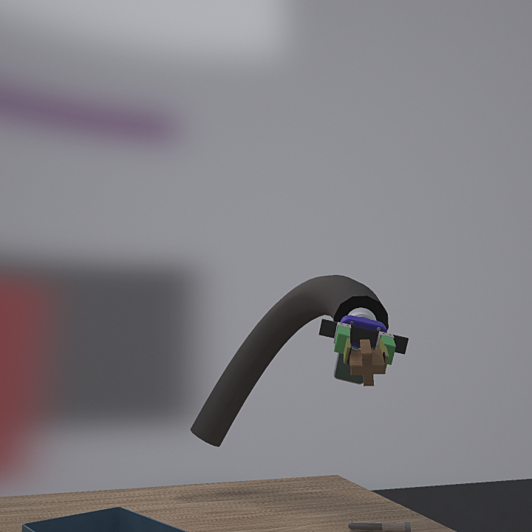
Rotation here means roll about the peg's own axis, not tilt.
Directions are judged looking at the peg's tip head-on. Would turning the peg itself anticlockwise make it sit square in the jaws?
no
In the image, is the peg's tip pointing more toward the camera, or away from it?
toward
